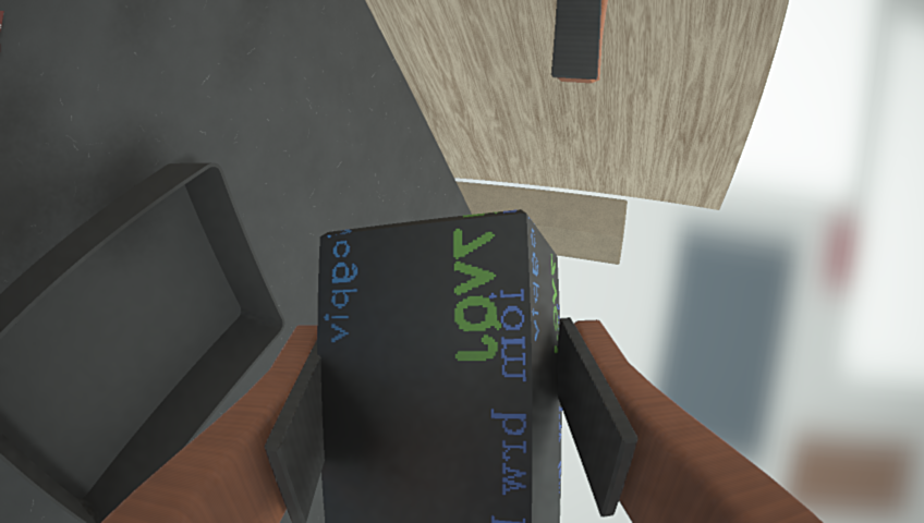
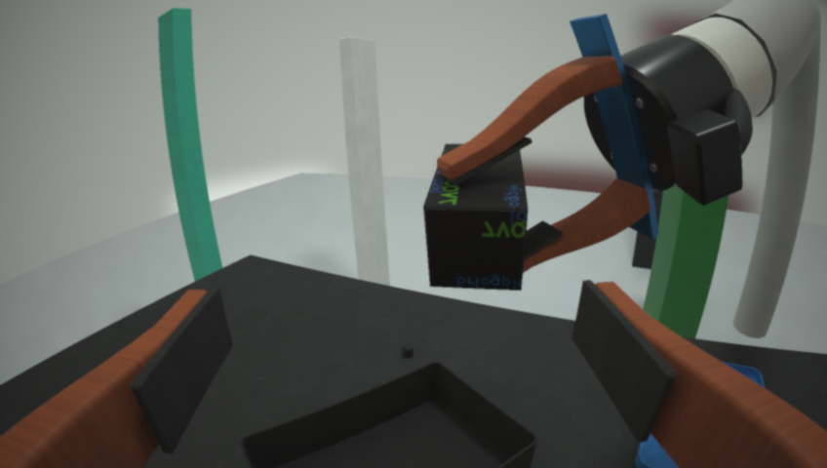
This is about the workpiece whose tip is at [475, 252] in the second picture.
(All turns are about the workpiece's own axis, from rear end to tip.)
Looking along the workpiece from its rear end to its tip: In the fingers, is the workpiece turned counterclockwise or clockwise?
counterclockwise
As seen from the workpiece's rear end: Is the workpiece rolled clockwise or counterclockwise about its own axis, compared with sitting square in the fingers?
counterclockwise
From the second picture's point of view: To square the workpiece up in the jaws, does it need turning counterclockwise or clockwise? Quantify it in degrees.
counterclockwise, 21°
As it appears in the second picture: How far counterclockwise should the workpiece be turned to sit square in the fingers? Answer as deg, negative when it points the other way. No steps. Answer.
21
